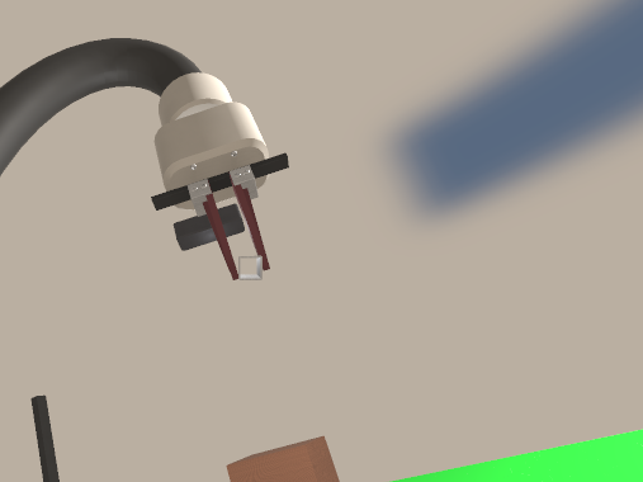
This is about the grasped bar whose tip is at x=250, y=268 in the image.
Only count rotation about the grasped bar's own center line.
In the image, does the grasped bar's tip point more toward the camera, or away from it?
Toward
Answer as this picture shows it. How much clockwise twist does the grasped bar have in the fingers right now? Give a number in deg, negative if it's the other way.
17
